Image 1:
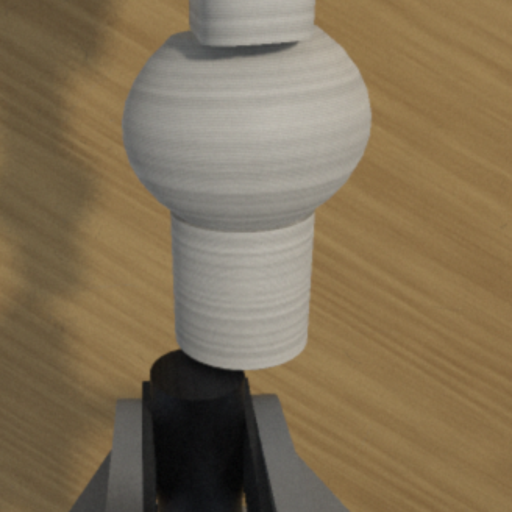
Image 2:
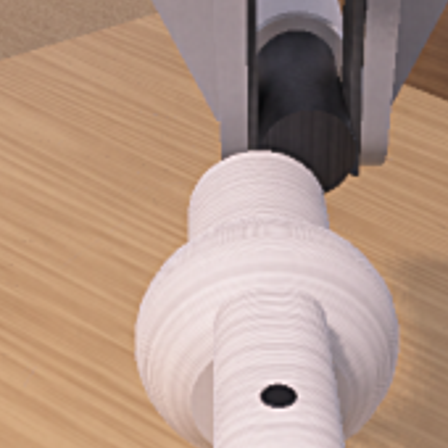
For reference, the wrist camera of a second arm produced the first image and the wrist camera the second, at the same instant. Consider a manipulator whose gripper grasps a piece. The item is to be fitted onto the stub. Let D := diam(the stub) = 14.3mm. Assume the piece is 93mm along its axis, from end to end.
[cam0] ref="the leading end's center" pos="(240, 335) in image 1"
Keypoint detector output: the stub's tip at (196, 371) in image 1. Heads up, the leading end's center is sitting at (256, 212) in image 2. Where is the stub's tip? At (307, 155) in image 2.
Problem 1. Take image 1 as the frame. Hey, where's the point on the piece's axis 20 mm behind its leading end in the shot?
(241, 219)

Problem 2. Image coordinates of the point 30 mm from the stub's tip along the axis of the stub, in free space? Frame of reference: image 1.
(192, 180)

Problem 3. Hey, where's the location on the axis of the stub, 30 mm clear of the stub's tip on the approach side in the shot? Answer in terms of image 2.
(324, 261)

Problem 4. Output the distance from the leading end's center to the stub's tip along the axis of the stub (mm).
0.8 mm

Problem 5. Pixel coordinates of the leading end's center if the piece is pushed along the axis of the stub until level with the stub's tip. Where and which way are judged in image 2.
(256, 210)

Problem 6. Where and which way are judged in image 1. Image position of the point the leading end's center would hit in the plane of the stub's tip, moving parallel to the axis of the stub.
(240, 339)

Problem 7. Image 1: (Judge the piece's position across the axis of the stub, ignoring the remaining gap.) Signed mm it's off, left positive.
-6.7 mm

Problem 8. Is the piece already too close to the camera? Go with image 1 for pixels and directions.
No

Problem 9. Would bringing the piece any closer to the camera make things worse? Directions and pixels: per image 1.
No

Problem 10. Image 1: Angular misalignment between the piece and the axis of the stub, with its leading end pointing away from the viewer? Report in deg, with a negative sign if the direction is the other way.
0.0

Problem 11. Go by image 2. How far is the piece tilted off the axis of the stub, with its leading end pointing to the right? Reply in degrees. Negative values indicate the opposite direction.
0.0
